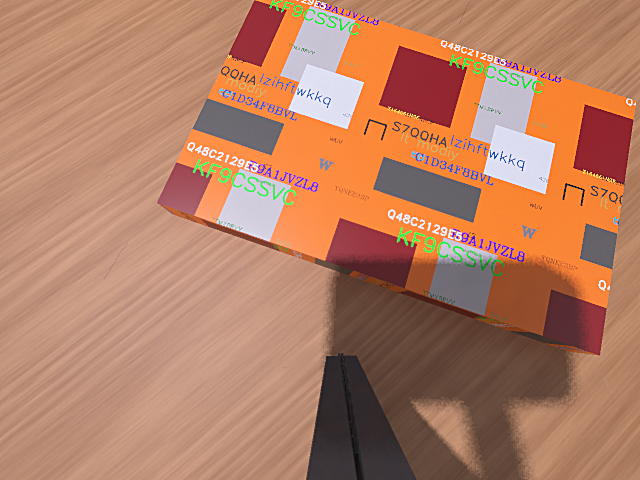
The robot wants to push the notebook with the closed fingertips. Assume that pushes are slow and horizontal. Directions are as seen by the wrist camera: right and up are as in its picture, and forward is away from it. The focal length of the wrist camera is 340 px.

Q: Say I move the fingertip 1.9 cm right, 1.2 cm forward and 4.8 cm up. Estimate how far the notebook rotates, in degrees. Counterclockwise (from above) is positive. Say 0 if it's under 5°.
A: 0

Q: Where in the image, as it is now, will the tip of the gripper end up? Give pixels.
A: [393, 221]

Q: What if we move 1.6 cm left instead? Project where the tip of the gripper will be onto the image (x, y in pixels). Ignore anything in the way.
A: [289, 372]
